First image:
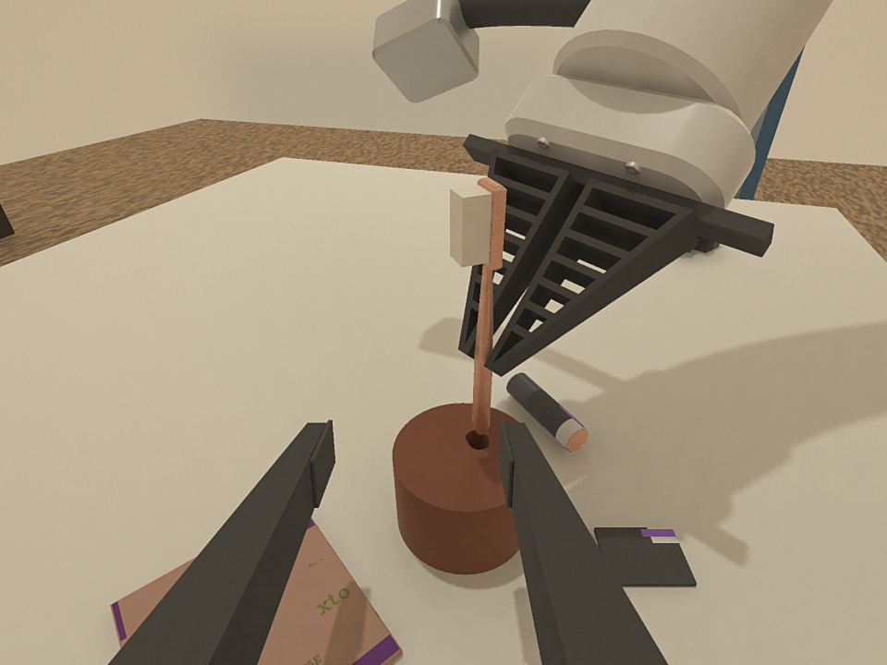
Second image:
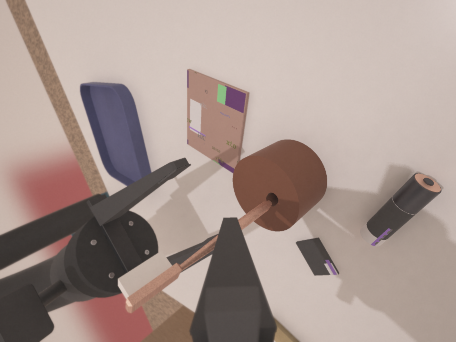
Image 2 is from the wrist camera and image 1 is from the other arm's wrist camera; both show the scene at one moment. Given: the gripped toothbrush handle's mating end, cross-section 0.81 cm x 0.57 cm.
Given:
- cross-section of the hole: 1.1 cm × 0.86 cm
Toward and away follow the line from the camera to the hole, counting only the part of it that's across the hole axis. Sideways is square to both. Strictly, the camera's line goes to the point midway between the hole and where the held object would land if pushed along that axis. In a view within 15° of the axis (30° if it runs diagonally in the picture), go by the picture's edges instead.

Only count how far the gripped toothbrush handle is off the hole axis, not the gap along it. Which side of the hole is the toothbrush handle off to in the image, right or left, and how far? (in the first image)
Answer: Right, 0.9 mm
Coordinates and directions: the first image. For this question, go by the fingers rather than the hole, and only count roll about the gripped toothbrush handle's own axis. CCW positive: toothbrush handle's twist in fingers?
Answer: -23°
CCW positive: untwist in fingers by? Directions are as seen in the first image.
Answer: +23°
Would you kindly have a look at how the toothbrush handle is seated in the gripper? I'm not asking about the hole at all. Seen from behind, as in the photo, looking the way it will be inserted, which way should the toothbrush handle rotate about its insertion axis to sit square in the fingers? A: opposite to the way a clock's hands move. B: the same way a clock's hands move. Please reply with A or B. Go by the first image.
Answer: A
